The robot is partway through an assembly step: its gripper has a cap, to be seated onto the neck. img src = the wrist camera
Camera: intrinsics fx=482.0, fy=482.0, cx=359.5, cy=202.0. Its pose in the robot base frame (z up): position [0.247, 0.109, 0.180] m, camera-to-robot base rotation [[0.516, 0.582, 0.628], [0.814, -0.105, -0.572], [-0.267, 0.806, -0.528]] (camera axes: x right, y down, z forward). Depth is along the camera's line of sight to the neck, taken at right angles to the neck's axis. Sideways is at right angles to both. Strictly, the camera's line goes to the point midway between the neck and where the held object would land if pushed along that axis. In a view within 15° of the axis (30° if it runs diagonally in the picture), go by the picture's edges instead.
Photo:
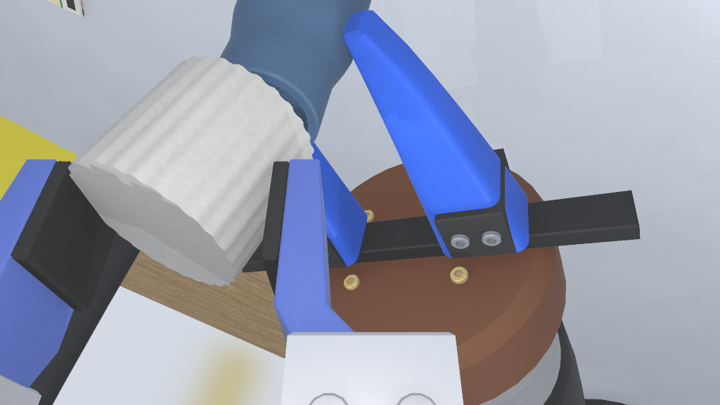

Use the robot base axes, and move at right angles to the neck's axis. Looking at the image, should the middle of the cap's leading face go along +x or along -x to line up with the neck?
+x
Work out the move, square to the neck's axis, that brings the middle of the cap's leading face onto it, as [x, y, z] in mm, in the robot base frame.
[4.5, -3.3, 0.3]
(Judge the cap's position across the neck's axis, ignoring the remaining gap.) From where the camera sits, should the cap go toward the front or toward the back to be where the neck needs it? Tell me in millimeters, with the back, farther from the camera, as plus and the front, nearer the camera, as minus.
+5.2 mm
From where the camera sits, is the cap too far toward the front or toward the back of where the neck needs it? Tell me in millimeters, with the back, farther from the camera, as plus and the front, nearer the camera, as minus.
-5.2 mm
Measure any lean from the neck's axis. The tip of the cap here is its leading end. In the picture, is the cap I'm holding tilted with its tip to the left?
No
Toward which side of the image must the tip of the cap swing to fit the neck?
Left
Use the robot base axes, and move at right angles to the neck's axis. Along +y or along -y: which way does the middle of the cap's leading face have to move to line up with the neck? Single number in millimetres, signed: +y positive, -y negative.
-3.3
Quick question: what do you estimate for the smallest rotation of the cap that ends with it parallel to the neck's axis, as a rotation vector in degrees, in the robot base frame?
[-13, 8, -1]
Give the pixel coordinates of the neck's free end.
(260, 117)
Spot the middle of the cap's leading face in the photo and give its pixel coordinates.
(243, 126)
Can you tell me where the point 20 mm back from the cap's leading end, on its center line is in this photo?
(166, 214)
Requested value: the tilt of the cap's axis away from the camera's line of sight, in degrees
58°
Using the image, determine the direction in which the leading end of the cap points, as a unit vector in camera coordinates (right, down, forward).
[0.43, -0.73, 0.54]
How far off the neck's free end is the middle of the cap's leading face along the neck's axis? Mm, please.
8.0 mm
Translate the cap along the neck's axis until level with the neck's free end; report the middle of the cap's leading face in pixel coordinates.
(257, 94)
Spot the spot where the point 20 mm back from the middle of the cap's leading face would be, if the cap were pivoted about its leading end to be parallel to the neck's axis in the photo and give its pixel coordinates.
(199, 224)
